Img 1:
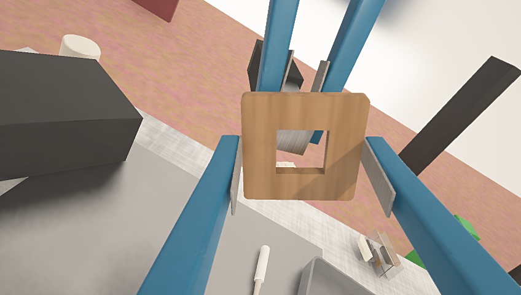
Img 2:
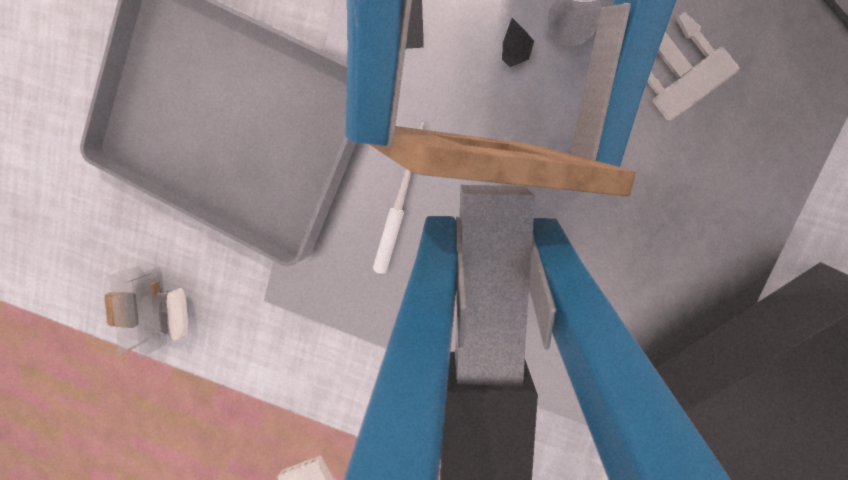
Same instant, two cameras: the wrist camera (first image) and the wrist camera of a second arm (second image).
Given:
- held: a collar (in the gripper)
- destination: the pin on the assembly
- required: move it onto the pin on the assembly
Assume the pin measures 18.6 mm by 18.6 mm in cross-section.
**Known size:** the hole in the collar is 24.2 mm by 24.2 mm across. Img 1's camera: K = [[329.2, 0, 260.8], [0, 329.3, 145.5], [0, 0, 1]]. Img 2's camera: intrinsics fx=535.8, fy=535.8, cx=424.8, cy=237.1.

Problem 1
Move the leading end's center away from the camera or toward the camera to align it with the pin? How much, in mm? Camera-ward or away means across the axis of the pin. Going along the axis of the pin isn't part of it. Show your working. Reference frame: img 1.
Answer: Img 1: leading end at x=300, y=146, pin at x=292, y=137
Img 2: leading end at x=484, y=166, pin at x=495, y=189
Let g be the gap along the axis, d the offset away from img 1's camera, and s the offset to the right in img 1
s ≈ 2.1 mm
In img 1 it looks 5.7 mm out along the axis: 0.55 g + 0.84 d - 0.01 s = 5.7
In img 2 it looks 6.2 mm out along the axis: 0.99 g + 0.09 d - 0.09 s = 6.2
Solving: g = 6.2 mm, d = 2.7 mm
Final answer: toward, 2.7 mm

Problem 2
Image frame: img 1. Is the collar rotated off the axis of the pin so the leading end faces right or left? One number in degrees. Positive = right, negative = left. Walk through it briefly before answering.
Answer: Leading end at x=300, y=146
10 mm back along its center line: x=302, y=157
If it were straight, that would be at x=304, y=158
The difference has a component of 1.8 px left
At about 2.15 px/mm, that's 1.8 / 2.15 = 0.8 mm
Its tail end leans asin(0.8 / 10) = 5° that way, so its leading end points right
Final answer: 5

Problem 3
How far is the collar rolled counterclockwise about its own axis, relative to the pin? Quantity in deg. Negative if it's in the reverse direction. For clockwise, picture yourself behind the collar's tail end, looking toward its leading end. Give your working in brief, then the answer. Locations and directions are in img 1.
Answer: Across its leading end, its midline runs from x=243, y=146 to x=358, y=147
Matched to the pin, that would run from x=245, y=129 to x=353, y=162
So it's rolled about 18° counterclockwise
Final answer: 18

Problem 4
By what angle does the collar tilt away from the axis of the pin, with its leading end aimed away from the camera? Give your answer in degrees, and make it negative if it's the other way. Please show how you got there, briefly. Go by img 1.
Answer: Leading end at x=300, y=146
10 mm back along its center line: x=302, y=157
If it were straight, that would be at x=304, y=158
The difference has a component of 1.7 px toward the camera
At about 1.71 px/mm, that's 1.7 / 1.71 = 1.0 mm
Its tail end leans asin(1.0 / 10) = 6° that way, so its leading end points away from the camera
Final answer: 6

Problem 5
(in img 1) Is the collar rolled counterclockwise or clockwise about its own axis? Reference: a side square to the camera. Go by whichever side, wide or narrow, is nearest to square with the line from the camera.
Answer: clockwise
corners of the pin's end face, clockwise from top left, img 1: x=282, y=117, x=316, y=126, x=302, y=155, x=269, y=148
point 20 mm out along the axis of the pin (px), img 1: x=300, y=160
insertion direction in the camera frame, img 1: [-0.09, -0.54, 0.83]
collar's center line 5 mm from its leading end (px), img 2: x=487, y=148
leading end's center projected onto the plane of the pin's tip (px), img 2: x=483, y=188
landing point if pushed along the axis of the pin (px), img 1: x=298, y=140
